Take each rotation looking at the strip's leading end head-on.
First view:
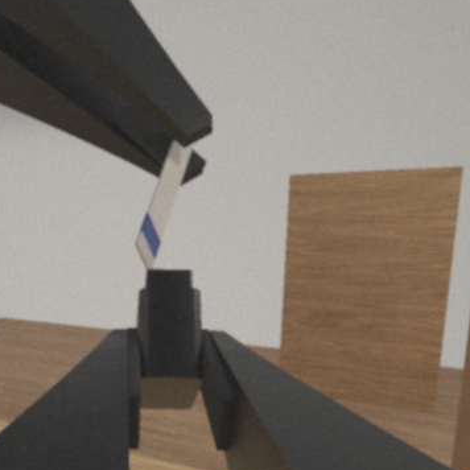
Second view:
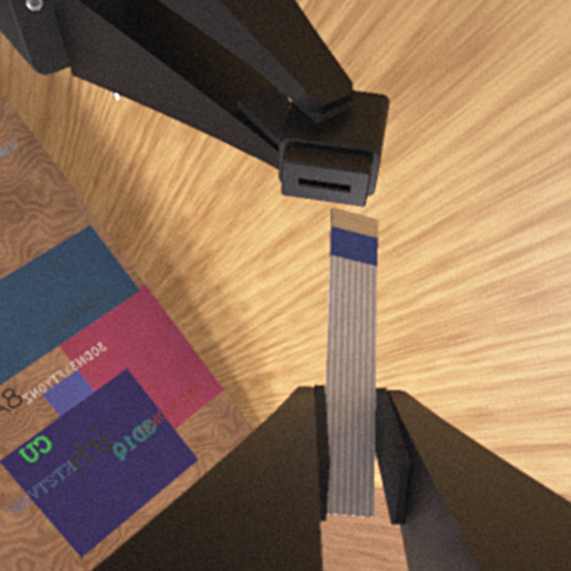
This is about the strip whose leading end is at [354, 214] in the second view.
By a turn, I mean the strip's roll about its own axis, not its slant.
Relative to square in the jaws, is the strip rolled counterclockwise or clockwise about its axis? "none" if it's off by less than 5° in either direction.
Counterclockwise

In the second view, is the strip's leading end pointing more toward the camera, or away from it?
Away

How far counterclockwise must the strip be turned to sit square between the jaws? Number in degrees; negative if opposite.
-23
